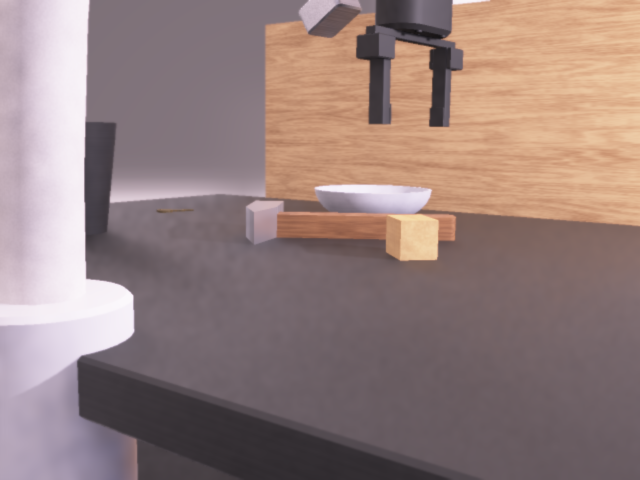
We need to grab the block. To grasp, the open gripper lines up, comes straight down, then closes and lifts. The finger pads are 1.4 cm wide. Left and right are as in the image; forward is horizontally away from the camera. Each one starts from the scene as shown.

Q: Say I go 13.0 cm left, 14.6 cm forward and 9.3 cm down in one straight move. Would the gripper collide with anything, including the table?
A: Yes

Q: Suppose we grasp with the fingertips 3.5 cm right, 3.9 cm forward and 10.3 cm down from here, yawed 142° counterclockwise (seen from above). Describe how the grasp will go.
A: A finger hits the block on the way in.

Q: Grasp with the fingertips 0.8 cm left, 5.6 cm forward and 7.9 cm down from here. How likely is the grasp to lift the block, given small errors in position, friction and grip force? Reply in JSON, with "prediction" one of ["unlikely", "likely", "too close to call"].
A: {"prediction": "unlikely"}
